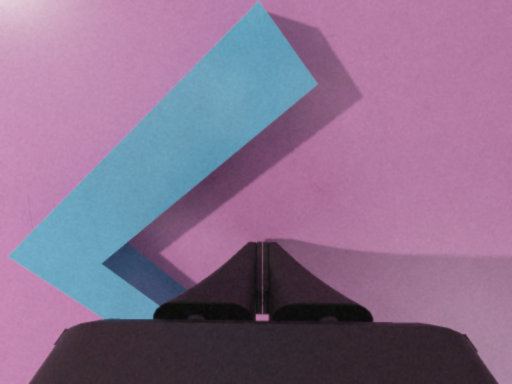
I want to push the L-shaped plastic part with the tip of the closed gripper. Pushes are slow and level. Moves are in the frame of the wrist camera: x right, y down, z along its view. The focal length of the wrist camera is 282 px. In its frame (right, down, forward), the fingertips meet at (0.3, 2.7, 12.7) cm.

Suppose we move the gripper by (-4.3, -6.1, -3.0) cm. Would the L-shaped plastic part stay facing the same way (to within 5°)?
No.

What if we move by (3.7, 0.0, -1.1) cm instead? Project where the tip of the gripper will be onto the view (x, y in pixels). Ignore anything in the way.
(352, 258)
